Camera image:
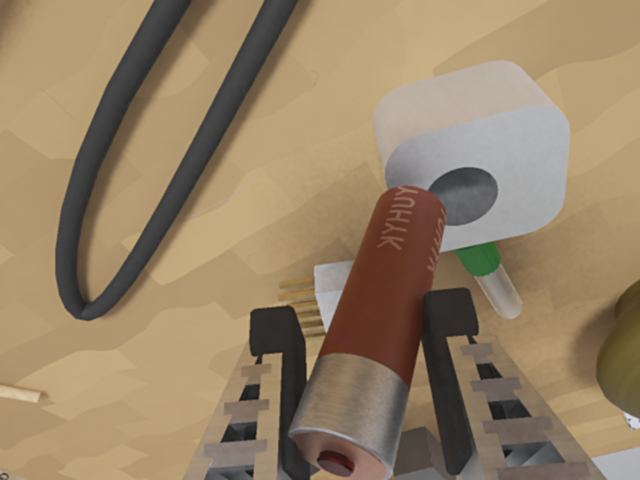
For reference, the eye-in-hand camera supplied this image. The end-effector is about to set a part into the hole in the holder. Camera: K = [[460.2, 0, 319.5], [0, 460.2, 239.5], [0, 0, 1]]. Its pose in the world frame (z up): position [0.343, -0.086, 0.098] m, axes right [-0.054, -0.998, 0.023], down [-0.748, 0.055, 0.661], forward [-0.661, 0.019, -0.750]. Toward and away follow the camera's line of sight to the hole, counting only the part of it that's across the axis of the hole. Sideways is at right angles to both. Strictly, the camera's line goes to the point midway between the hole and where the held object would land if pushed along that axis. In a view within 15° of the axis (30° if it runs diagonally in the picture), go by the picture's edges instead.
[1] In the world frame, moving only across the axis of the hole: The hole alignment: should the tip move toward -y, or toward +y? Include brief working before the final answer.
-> Move to the right ≈ 10.4 mm, along [0.36, -0.93, 0.00]
Move away from the viewer ≈ 3.7 mm, along [-0.93, -0.36, 0.00]
y: 10.4 × -0.93 + 3.7 × -0.36 = -11.0 mm
=> -y

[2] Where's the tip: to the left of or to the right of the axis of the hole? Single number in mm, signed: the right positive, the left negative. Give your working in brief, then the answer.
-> Tip at [410, 213], hole at [460, 198]
Gap along the axis ≈ 3.8 mm
Pushed straight in, it lands at [407, 202]
Its miss has a component of 51.7 px to the left
Scale that way ≈ 4.98 px/mm
Offset = 51.7 / 4.98 = 10.4 mm
=> -10.4

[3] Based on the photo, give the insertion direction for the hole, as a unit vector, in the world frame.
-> [0.00, 0.00, -1.00]

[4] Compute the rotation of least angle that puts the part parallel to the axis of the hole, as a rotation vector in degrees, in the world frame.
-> [20, 3, 0]

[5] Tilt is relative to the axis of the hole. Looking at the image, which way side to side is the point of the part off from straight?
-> Right

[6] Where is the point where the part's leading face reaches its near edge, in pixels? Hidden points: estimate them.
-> [400, 184]

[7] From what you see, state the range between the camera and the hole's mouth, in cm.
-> 10.0 cm

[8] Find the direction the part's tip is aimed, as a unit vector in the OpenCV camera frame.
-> [0.32, -0.67, 0.67]

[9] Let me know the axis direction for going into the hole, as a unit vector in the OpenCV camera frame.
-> [-0.02, -0.66, 0.75]

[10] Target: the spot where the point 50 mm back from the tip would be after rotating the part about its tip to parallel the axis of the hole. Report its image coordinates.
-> [481, 469]
